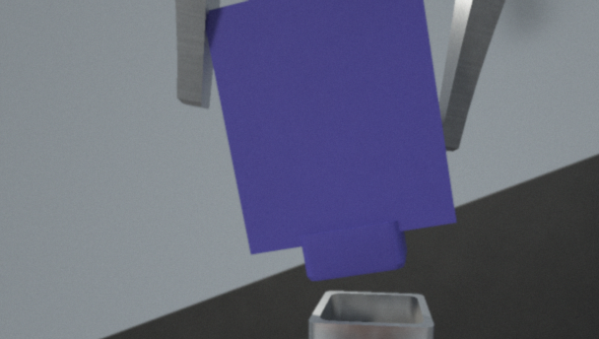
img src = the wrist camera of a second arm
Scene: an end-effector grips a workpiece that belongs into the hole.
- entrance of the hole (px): (372, 306)
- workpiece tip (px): (361, 266)
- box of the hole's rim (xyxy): [317, 292, 425, 324]
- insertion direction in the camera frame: [-0.03, 0.99, 0.11]
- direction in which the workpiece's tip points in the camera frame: [0.17, 0.98, 0.09]
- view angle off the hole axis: 73°
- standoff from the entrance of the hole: 1.27 cm
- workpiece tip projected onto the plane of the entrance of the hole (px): (360, 306)
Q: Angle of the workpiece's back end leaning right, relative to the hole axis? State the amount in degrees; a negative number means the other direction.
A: -11
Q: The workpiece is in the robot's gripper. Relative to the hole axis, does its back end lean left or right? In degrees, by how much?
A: left, 11°
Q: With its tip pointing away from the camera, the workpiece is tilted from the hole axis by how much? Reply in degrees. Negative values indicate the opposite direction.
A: -1
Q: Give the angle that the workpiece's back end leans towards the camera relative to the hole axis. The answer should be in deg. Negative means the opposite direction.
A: -1
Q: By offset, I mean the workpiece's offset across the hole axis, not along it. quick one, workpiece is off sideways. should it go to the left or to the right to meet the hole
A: to the right
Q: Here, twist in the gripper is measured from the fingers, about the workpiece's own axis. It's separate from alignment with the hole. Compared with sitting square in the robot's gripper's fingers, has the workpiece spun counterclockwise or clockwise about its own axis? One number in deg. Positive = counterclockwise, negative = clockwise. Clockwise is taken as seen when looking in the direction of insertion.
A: -15
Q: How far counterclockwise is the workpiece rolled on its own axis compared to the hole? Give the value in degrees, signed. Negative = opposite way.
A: -4
